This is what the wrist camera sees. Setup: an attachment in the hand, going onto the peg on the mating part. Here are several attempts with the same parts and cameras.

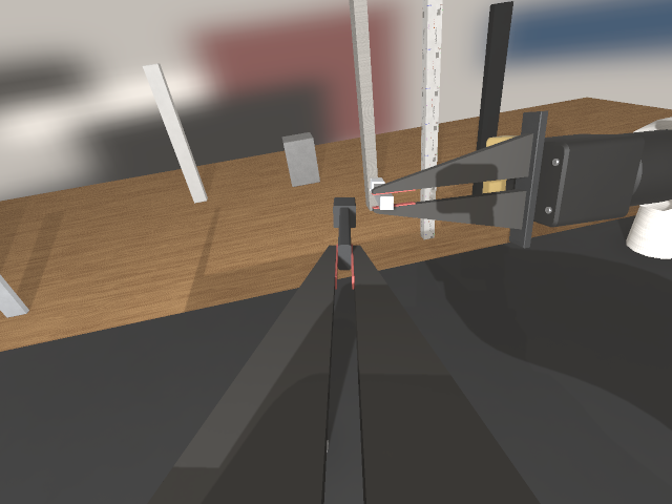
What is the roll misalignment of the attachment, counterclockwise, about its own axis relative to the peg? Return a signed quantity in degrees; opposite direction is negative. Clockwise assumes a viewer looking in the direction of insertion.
0

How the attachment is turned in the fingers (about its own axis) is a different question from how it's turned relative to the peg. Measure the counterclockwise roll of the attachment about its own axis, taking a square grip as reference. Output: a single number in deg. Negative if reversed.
0

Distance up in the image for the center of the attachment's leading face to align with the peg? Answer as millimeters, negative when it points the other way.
0.7

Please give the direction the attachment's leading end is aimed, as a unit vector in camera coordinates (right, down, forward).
[0.02, -0.39, 0.92]

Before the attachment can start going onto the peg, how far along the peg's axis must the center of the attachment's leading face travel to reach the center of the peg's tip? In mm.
Unclear when looking along the axis: probably 0 to 17 mm. A side view would settle it.

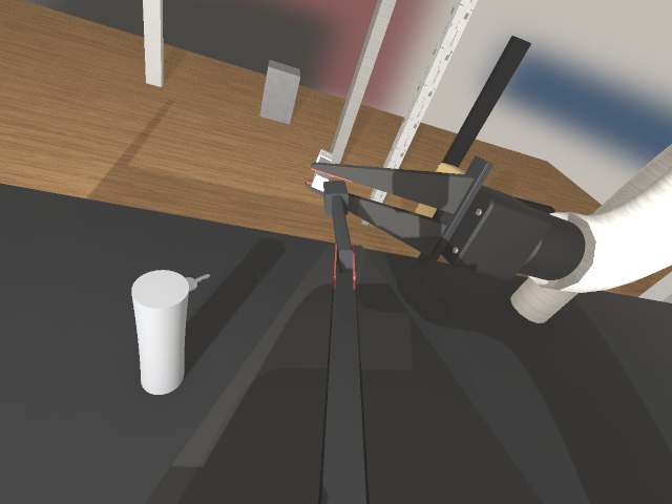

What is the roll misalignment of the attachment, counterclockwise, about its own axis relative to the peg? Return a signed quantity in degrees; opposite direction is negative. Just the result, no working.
25

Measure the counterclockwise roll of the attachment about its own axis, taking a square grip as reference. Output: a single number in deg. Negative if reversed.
0

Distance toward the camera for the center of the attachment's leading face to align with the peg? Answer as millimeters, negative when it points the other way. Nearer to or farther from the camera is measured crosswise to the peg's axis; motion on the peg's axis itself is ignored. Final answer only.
1.0

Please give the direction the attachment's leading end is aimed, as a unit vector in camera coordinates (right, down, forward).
[-0.06, -0.53, 0.85]

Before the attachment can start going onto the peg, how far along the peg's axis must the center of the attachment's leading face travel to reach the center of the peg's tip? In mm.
Unclear from this far: probably 0 to 17 mm. A closer look would help.
